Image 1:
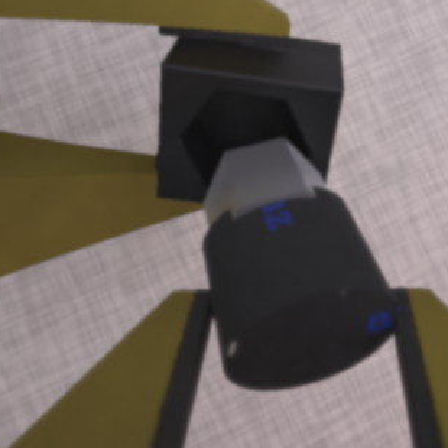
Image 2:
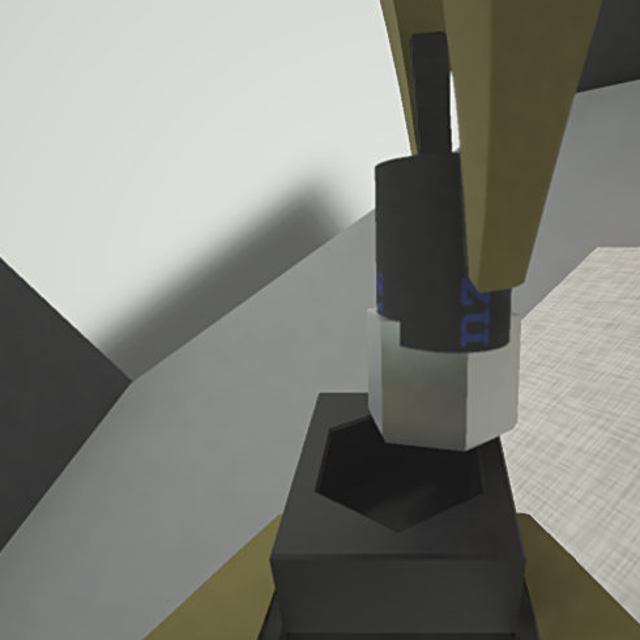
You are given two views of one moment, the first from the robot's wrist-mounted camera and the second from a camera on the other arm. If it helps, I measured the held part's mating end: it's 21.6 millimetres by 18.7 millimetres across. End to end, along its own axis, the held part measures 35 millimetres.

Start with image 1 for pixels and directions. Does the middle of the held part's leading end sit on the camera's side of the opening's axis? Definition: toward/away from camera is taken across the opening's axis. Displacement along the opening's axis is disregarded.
No
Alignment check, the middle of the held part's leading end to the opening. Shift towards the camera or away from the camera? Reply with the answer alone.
Towards
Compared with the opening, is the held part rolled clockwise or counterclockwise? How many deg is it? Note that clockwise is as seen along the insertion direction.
Counterclockwise, 15°
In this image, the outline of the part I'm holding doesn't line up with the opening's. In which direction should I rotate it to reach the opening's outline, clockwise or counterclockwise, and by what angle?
Clockwise, 15°.
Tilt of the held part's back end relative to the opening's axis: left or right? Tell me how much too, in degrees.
Right, 17°
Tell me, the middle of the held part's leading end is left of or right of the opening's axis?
Right
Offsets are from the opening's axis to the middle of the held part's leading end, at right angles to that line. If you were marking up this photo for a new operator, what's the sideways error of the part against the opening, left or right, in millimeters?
Right, 4 mm
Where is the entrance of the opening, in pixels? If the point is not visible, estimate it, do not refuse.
(245, 147)
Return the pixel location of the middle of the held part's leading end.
(261, 184)
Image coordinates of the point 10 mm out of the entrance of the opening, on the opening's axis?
(238, 179)
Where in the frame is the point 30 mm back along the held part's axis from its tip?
(305, 312)
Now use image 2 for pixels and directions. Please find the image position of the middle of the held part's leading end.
(440, 422)
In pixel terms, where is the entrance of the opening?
(401, 457)
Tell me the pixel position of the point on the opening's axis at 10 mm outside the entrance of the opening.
(400, 398)
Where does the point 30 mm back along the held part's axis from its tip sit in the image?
(441, 204)
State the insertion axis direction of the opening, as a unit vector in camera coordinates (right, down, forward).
[0.00, 0.88, 0.47]
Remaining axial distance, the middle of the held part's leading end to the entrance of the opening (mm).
3 mm
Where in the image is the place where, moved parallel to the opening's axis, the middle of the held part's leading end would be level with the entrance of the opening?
(439, 439)
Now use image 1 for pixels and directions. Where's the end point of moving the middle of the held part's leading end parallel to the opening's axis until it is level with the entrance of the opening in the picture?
(262, 174)
